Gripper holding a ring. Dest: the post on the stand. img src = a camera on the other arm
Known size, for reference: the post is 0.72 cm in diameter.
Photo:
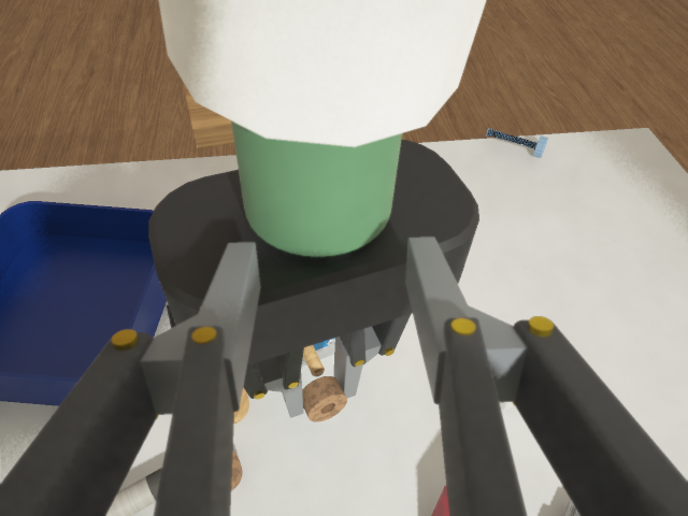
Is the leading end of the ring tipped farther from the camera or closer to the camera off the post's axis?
Farther
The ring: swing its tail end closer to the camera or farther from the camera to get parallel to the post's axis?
Farther
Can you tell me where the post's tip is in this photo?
(319, 373)
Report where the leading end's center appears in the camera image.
(318, 389)
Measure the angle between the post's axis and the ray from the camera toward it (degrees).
64
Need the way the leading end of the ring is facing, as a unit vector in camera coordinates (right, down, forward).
[-0.44, -0.63, 0.64]
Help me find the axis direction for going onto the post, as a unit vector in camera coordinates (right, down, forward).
[-0.43, -0.70, 0.57]
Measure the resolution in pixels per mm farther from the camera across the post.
0.8
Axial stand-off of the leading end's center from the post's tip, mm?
8 mm
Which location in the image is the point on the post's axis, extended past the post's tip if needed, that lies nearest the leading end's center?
(325, 387)
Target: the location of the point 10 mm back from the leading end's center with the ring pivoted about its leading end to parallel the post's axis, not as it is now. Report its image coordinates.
(326, 406)
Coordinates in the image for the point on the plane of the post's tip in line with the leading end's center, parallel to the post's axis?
(311, 375)
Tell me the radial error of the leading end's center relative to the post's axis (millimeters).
4
